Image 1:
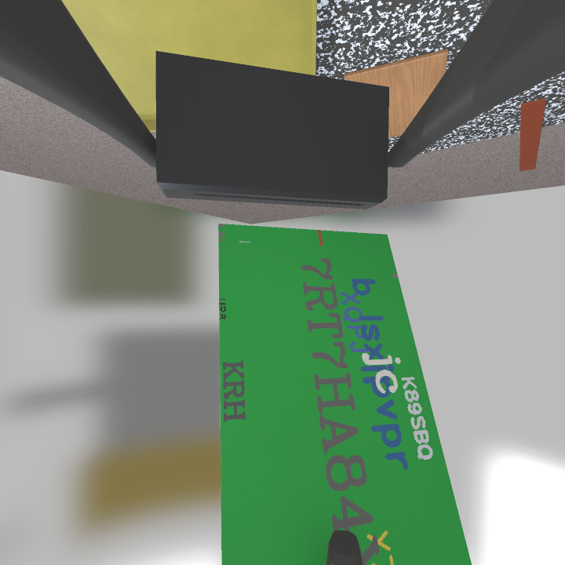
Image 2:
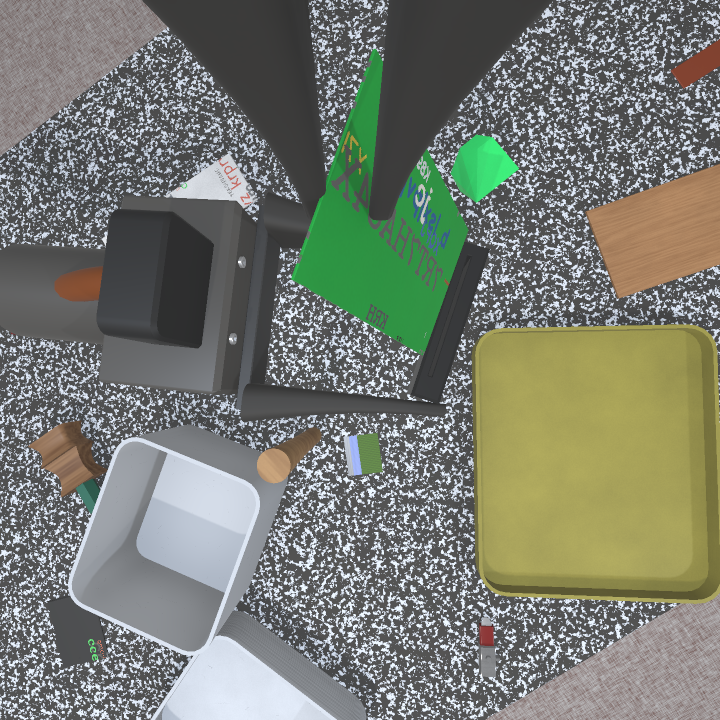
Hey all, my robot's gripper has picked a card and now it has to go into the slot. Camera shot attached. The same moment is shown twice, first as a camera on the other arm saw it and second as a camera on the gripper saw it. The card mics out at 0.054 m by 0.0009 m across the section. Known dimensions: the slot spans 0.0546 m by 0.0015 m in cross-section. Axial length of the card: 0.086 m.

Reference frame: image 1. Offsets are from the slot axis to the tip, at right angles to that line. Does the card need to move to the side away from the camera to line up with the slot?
Yes

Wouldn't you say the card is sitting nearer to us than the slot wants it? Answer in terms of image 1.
Yes

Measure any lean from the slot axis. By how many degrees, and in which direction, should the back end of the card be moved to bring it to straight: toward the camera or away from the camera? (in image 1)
24.5°, away from the camera

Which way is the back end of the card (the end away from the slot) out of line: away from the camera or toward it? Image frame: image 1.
Toward it

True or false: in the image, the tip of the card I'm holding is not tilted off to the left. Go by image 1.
False

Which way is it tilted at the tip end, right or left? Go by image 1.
left

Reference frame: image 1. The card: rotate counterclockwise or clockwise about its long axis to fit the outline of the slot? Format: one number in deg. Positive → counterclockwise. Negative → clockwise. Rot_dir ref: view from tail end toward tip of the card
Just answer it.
1.6

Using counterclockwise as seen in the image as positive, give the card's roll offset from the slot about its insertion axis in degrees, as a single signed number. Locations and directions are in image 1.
-1.6

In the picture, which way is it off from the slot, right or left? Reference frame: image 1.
right

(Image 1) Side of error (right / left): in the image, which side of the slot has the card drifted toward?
Right

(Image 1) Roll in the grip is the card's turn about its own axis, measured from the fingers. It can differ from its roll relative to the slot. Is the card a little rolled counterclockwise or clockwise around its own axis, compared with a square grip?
Clockwise
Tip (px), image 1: (308, 229)
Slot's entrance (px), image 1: (284, 200)
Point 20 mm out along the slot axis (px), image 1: (283, 263)
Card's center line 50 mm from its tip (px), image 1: (332, 403)
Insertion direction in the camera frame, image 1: [0.01, -1.00, -0.03]
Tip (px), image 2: (445, 292)
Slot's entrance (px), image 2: (450, 315)
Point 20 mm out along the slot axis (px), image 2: (458, 306)
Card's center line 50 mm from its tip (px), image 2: (396, 237)
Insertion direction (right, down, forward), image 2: [0.09, 0.05, 0.99]
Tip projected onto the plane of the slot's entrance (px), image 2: (441, 298)
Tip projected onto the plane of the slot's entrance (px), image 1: (308, 196)

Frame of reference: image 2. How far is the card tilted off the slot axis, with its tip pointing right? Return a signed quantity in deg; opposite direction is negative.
24.0

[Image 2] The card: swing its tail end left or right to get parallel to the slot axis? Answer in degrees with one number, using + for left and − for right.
-24.0
